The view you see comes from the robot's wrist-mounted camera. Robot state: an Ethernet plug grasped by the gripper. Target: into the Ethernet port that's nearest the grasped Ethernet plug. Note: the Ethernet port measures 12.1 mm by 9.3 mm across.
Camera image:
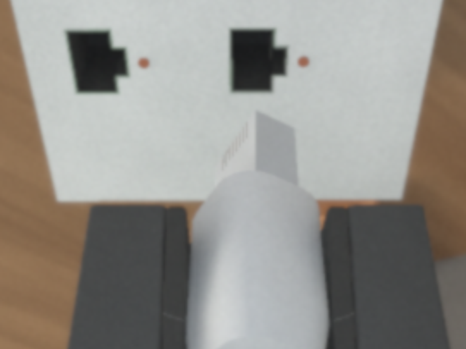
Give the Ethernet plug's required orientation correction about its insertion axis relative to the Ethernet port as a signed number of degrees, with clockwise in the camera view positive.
-29.6°

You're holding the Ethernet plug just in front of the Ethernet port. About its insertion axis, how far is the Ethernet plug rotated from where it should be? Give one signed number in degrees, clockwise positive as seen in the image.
+29.6°

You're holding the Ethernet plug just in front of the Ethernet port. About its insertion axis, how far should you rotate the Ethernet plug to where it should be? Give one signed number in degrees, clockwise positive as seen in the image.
-29.6°
